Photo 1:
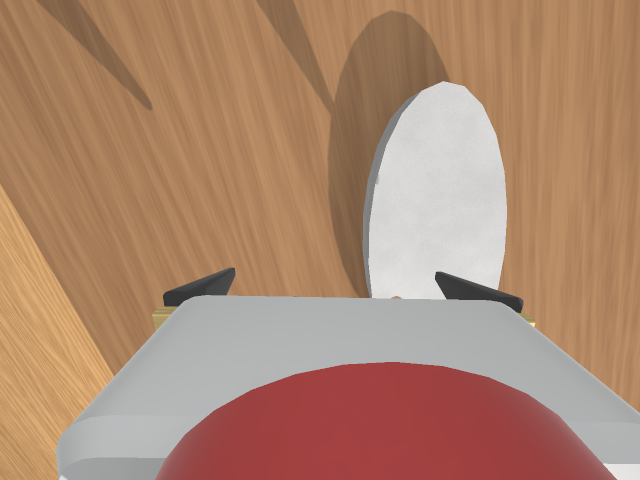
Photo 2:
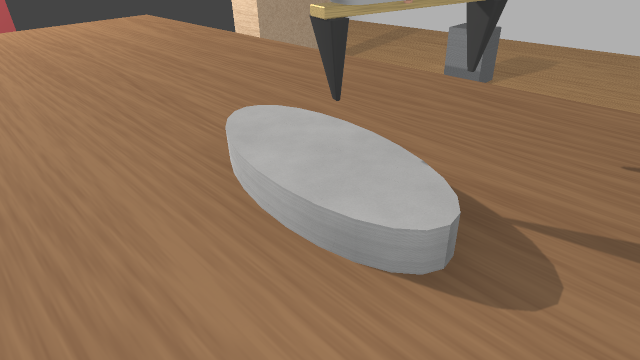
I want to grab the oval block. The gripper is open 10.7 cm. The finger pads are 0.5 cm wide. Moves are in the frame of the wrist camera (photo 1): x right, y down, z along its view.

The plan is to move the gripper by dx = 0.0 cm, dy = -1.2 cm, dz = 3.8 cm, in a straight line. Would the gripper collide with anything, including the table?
Yes.

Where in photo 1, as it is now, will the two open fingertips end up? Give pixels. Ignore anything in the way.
[252, 246] and [411, 250]

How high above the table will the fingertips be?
1.6 cm

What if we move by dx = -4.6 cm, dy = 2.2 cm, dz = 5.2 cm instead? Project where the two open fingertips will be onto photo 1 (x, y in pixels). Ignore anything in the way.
[194, 293] and [341, 296]

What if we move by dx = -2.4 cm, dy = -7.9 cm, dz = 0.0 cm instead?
[190, 122] and [390, 127]

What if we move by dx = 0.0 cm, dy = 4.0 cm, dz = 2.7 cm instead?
[248, 330] and [417, 332]

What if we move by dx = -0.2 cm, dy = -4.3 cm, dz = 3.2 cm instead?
[247, 200] and [411, 204]
